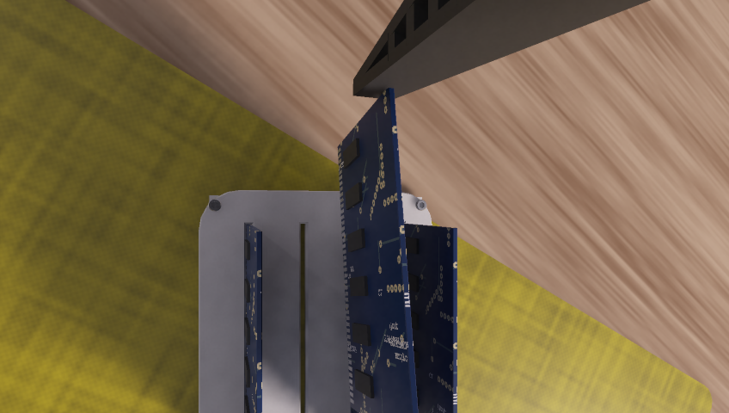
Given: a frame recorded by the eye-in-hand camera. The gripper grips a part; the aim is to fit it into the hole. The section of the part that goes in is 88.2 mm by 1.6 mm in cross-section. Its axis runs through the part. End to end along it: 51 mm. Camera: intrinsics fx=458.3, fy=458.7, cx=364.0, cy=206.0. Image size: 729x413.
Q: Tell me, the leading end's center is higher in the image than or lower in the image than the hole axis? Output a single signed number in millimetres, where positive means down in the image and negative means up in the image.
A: -29.0

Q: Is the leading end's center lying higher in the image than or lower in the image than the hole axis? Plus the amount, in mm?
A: 29.0 mm higher

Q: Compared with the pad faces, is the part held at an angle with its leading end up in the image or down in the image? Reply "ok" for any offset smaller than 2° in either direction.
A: down

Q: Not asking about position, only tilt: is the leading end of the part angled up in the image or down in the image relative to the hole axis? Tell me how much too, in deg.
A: 11° down

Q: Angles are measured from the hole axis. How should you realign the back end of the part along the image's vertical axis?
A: Tilt it down
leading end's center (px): [345, 270]
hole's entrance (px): [303, 339]
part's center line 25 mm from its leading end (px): [369, 265]
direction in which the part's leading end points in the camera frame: [-0.31, 0.19, 0.93]
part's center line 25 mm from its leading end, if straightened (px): [368, 281]
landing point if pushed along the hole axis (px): [330, 262]
